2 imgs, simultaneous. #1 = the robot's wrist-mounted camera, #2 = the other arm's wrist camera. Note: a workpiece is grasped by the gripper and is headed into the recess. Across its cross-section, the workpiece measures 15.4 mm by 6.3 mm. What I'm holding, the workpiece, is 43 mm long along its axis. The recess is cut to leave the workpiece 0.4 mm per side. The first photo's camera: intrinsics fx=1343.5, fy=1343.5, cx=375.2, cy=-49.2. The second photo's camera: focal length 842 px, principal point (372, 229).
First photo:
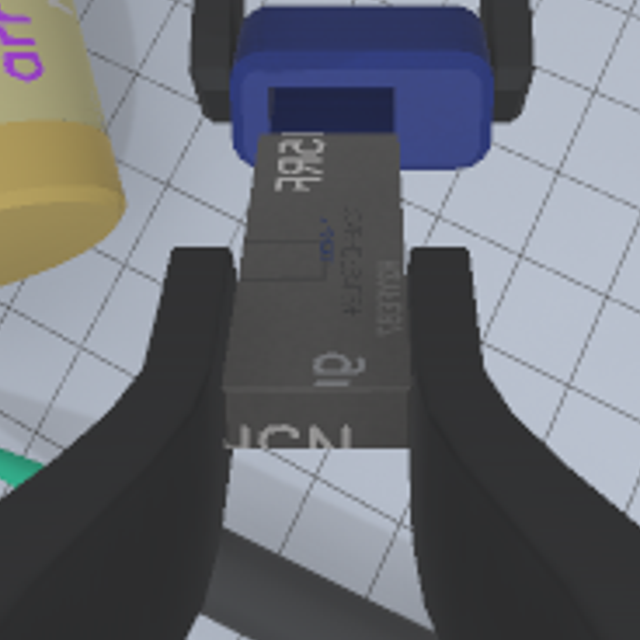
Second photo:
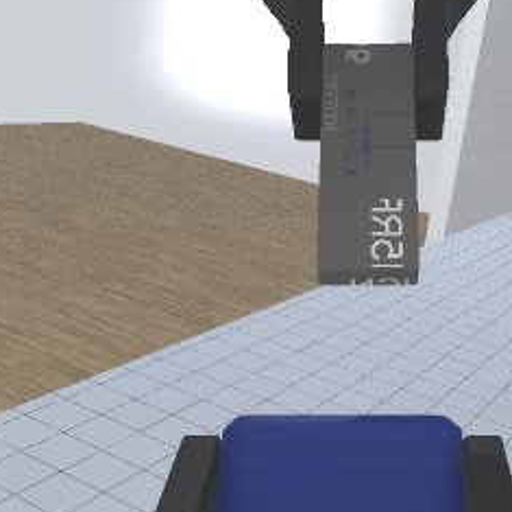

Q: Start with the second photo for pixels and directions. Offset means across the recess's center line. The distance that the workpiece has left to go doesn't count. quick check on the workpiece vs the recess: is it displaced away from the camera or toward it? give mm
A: toward the camera, 5.3 mm
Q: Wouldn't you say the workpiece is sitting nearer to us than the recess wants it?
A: Yes
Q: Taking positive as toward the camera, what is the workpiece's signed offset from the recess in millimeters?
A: +5.3 mm
